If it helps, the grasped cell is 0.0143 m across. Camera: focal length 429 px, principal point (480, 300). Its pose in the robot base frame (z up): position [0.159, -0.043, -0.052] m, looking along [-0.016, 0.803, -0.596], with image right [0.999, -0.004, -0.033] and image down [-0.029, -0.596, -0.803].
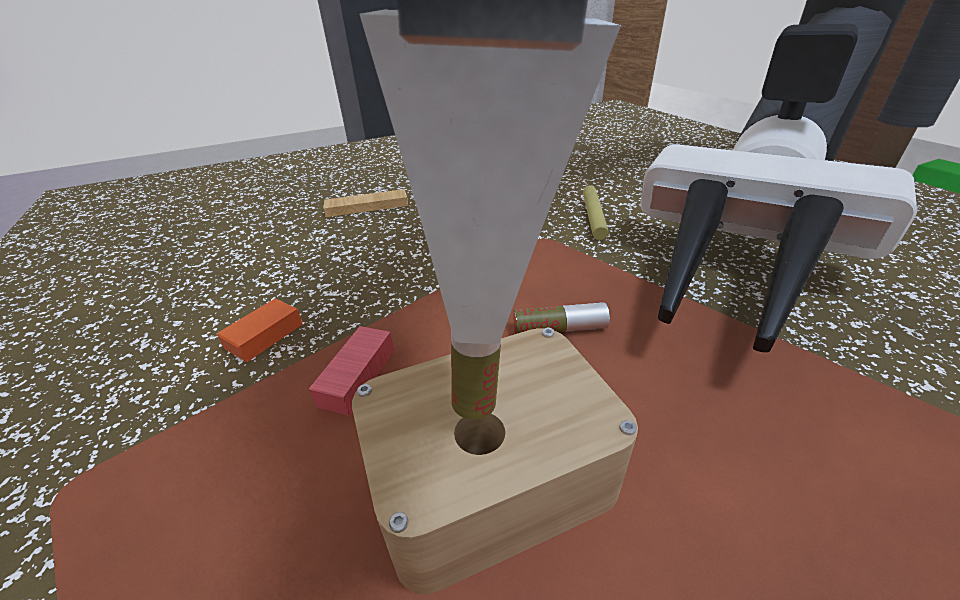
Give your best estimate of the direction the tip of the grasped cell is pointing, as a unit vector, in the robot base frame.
[-0.07, -0.01, -1.00]
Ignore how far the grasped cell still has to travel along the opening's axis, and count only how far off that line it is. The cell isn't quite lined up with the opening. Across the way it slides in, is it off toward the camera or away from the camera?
away
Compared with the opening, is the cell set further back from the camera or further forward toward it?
Further back
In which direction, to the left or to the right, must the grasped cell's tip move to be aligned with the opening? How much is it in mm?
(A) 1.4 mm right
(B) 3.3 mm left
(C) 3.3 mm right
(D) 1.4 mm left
A
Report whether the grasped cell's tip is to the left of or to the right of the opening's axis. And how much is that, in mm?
1.4 mm left
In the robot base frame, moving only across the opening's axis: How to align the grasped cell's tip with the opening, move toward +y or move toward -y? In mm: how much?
5.0 mm -y
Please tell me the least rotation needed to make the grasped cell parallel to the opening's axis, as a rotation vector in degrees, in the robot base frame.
[1, -4, 0]
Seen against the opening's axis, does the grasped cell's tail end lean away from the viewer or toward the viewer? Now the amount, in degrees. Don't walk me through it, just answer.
0.5 degrees away
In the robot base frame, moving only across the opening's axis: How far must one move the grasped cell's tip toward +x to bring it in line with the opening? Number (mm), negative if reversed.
+1.6
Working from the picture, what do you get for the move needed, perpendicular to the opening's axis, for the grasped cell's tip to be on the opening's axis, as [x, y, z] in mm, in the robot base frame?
[1.6, -5.0, 0.0]
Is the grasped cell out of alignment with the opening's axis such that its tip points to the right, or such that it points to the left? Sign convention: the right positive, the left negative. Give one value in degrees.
-3.9
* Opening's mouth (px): (479, 432)
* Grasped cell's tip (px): (473, 402)
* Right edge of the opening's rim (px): (505, 430)
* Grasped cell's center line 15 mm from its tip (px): (475, 369)
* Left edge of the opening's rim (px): (454, 433)
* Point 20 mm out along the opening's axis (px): (477, 390)
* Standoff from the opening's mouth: 8.7 mm
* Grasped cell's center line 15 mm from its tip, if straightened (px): (471, 369)
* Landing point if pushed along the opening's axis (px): (474, 419)
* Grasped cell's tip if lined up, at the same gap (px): (478, 415)
